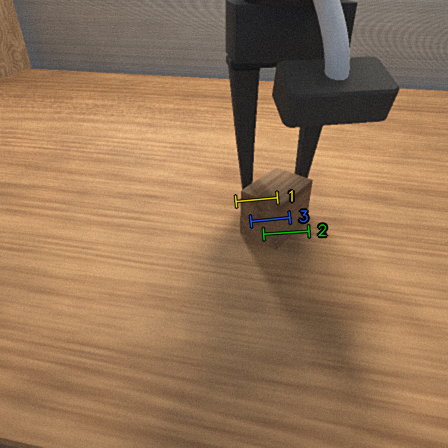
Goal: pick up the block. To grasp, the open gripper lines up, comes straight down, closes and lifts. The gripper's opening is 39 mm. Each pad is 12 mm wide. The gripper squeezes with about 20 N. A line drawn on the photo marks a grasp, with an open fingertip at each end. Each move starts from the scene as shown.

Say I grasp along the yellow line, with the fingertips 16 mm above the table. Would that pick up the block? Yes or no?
No

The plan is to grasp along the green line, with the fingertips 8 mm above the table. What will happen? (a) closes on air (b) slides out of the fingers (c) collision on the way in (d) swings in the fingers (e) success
c

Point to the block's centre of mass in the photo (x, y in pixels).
(275, 206)
